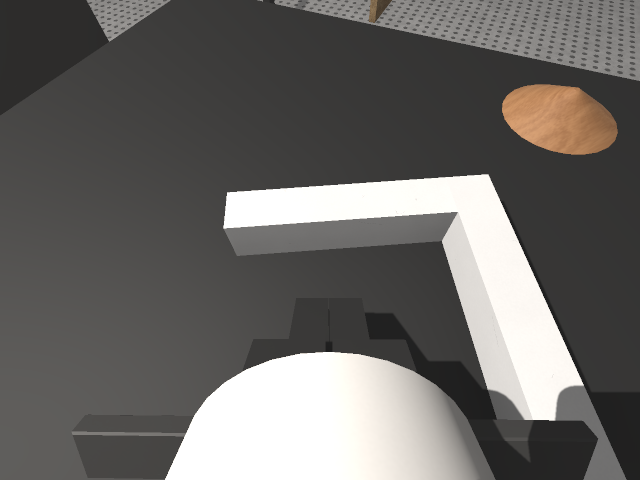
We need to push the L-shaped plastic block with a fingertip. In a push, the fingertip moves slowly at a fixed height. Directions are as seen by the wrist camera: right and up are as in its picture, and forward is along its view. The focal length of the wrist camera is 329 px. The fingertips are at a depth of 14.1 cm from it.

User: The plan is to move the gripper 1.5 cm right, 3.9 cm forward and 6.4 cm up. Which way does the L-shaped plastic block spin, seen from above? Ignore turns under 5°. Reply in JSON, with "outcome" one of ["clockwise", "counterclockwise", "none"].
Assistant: {"outcome": "clockwise"}

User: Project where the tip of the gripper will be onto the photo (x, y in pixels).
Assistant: [355, 187]

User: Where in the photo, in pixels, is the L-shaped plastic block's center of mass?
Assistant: [417, 260]

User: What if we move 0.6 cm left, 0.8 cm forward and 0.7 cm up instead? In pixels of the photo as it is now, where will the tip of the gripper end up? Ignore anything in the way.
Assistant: [315, 300]
